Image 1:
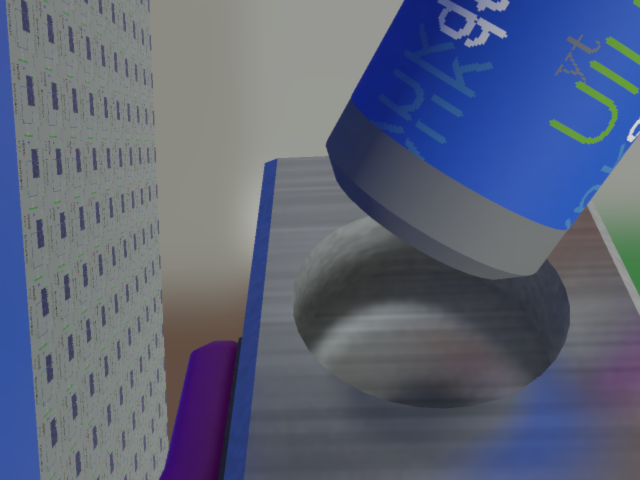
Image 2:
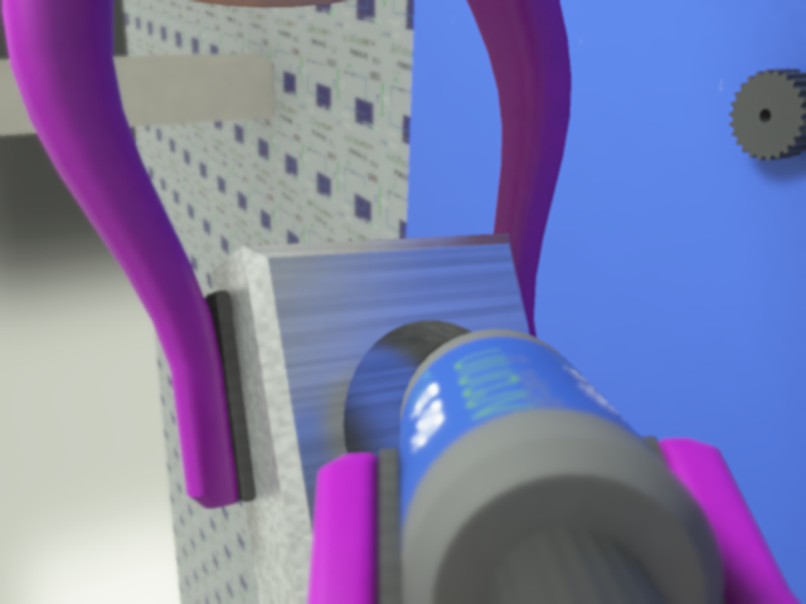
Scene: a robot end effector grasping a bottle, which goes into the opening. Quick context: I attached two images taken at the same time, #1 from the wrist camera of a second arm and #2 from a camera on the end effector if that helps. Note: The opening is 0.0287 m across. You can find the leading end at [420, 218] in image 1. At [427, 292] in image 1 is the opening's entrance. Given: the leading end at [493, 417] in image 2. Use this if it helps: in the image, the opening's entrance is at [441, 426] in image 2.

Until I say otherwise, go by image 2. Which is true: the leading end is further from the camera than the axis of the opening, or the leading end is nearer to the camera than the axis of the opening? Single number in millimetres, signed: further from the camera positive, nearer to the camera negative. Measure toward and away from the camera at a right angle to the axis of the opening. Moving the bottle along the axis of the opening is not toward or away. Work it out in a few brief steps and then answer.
Image 2: leading end at [493, 417], opening at [441, 426]
Image 1: leading end at [420, 218], opening at [427, 292]
Let g be the gap along the axis, d the offset away from image 2's camera, and s the offset downward in image 2
s ≈ 0.0 mm
In image 2 it looks 6.4 mm out along the axis: 0.54 g + 0.84 d = 6.4
In image 1 it looks 7.0 mm out along the axis: 0.7 g - 0.09 d + 0.71 s = 7.0
Solving: g = 10.1 mm, d = 1.1 mm
Answer: 1.1

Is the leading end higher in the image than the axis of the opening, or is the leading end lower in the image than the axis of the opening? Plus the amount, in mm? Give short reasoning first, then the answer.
Leading end at [493, 417], opening at [441, 426]
Gap along the axis ≈ 10.2 mm
Pushed straight in, it lands at [448, 424]
Its miss has a component of 0.4 px toward the top of the picture
Scale that way ≈ 7.6 px/mm
Offset = 0.4 / 7.6 = 0.1 mm
Answer: Higher, 0.1 mm

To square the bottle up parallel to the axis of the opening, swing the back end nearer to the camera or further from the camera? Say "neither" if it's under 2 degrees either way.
Further
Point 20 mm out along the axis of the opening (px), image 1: [439, 129]
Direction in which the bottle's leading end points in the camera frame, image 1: [-0.47, 0.81, 0.34]
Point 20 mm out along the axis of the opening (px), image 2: [536, 411]
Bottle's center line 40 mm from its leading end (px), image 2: [554, 569]
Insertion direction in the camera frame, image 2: [-0.49, 0.21, 0.84]
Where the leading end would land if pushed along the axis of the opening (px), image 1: [416, 293]

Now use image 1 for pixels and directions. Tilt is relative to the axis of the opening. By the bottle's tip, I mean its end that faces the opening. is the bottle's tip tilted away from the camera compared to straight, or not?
no

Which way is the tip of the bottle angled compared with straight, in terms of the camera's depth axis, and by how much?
Toward the camera, 24°

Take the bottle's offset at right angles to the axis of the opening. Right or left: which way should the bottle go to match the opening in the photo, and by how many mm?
Right, 1.1 mm

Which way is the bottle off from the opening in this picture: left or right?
left
